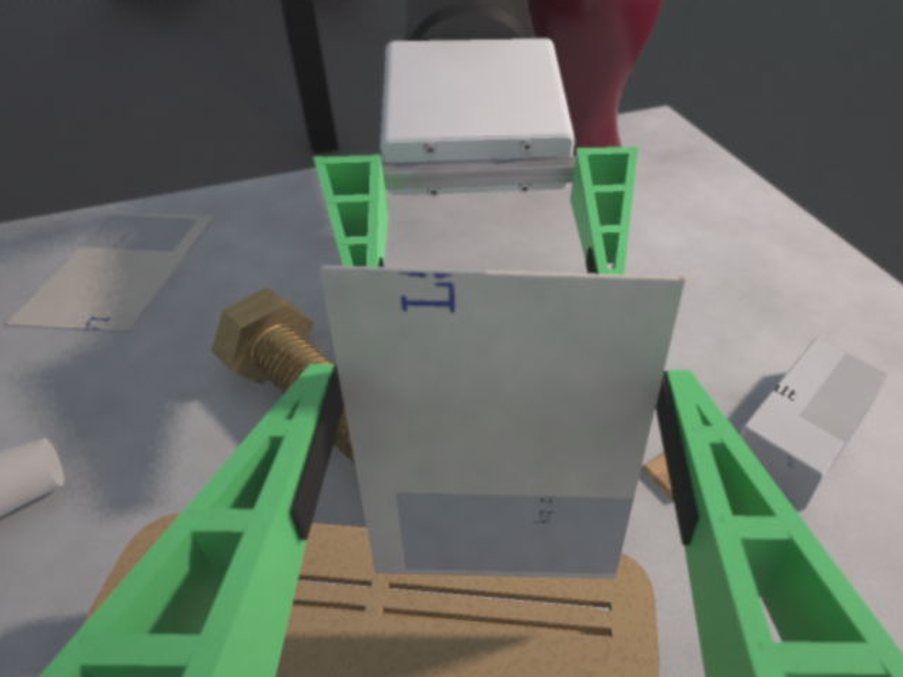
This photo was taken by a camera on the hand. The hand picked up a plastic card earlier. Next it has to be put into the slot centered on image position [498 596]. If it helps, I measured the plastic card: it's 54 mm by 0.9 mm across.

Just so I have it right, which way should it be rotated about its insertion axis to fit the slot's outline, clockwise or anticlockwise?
Clockwise

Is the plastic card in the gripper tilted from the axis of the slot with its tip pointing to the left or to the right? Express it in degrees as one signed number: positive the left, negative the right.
1

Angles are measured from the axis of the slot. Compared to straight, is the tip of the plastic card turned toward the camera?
Yes

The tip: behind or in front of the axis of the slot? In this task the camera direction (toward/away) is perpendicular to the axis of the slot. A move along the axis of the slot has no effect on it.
In front

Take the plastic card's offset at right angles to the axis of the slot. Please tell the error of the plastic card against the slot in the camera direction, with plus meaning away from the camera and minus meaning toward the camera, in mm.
-2.8 mm

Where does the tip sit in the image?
[495, 574]

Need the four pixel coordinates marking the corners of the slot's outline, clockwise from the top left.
[391, 582], [607, 602], [608, 609], [389, 589]

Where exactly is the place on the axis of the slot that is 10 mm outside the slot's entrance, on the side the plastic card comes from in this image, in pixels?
[498, 576]

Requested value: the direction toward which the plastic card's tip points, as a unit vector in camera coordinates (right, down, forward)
[-0.04, 0.81, 0.59]

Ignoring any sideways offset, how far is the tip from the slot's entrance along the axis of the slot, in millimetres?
16.6 mm

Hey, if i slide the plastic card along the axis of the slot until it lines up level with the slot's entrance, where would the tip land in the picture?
[496, 608]

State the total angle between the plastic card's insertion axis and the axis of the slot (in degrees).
3°
